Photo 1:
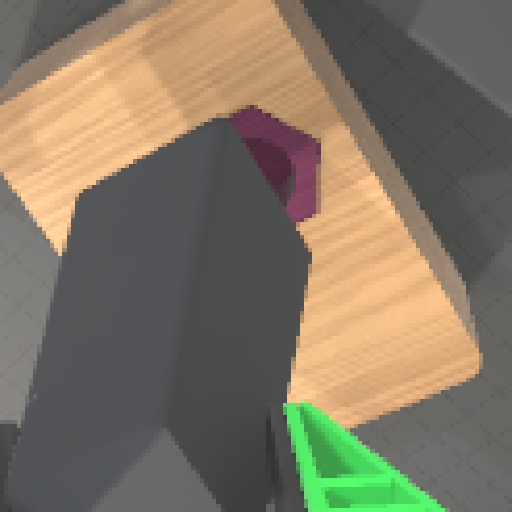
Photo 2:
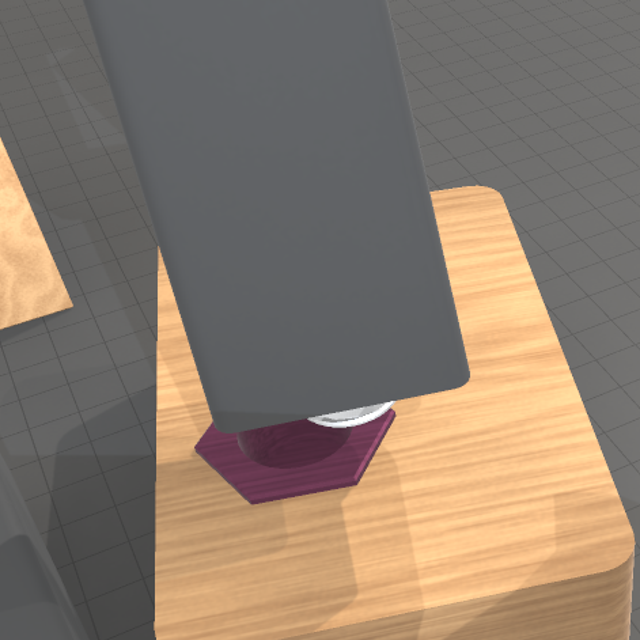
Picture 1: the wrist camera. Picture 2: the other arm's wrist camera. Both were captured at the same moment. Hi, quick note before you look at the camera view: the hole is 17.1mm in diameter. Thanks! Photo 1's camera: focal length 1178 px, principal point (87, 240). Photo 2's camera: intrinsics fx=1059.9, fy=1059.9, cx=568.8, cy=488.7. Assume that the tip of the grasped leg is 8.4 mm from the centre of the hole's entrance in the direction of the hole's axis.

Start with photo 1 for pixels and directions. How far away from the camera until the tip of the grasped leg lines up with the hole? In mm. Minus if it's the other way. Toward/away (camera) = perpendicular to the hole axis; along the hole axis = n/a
-2.9
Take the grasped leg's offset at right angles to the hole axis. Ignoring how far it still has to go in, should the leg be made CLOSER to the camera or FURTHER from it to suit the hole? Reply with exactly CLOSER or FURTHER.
CLOSER
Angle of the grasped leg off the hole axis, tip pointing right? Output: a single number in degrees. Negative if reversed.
-0.2
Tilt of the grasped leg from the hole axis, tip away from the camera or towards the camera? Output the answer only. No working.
Away
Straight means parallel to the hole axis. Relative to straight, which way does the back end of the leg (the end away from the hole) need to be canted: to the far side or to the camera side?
Far side
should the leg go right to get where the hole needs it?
yes
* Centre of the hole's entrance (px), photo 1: (250, 179)
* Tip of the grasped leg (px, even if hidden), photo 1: (198, 203)
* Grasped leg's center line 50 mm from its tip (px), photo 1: (171, 333)
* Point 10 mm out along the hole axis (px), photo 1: (248, 201)
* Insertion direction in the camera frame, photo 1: [0.17, -0.45, 0.87]
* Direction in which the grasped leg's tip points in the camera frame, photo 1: [0.17, -0.41, 0.90]
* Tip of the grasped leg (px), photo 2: (348, 390)
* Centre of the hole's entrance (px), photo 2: (295, 427)
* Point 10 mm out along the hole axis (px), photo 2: (281, 376)
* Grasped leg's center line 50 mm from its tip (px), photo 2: (259, 52)
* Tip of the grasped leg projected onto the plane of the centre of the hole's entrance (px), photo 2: (357, 432)
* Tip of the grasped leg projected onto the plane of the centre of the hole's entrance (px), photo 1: (202, 185)
